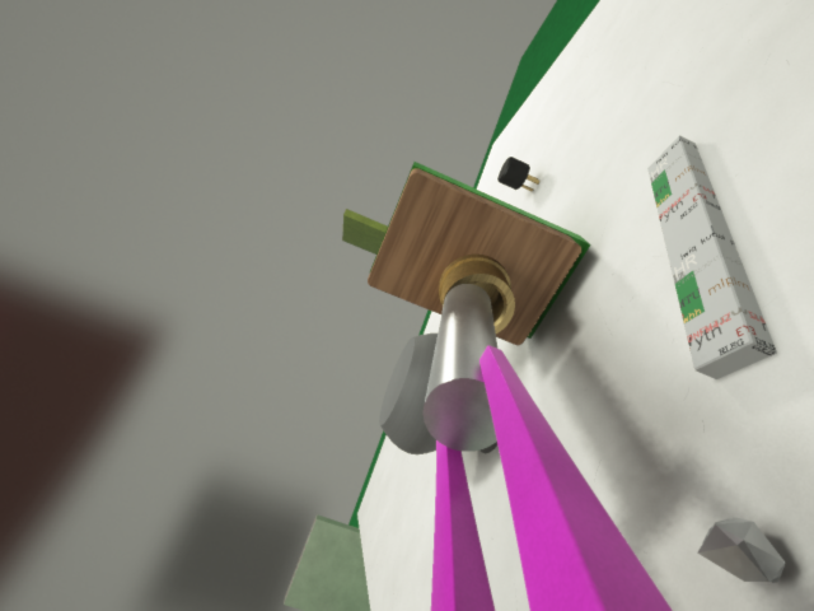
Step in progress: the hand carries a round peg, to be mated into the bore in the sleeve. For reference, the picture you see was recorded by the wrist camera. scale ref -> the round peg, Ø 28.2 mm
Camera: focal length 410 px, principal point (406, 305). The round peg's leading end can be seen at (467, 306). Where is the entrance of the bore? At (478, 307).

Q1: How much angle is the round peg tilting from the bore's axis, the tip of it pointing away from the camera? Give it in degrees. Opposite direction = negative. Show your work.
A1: If it were straight, the round peg would be seen about 26° from end-on
It's seen about 18° from end-on
Its tail end leans 26 - 18 = 8° towards the camera, so its tip points away from the camera
Answer: 8
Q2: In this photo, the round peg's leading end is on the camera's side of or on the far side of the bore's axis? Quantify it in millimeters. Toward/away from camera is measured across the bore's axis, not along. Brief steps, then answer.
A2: Tip at (467, 306), bore at (478, 307)
Gap along the axis ≈ 6.2 mm
Pushed straight in, it lands at (466, 301)
Its miss has a component of 7.6 px towards the camera
Scale that way ≈ 1.47 px/mm
Offset = 7.6 / 1.47 = 5.2 mm
Answer: 5.2 mm to the camera's side
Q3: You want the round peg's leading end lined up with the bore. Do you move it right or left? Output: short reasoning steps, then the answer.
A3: Tip at (467, 306), bore at (478, 307)
Gap along the axis ≈ 6.2 mm
Pushed straight in, it lands at (466, 301)
Its miss has a component of 10.9 px left
Scale that way ≈ 1.65 px/mm
Offset = 10.9 / 1.65 = 6.6 mm
Answer: Right
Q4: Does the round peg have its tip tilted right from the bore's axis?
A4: Yes
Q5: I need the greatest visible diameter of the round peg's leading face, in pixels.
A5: 47
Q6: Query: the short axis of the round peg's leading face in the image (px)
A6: 44
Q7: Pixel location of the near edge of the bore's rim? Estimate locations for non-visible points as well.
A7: (474, 284)
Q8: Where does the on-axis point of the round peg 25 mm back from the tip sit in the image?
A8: (466, 320)
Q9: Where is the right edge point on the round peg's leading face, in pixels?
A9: (490, 302)
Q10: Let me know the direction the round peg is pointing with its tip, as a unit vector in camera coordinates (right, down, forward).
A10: [0.14, -0.31, 0.94]
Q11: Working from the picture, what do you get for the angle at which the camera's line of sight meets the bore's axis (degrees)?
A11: 26
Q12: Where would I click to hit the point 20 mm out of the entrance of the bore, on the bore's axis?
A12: (482, 322)
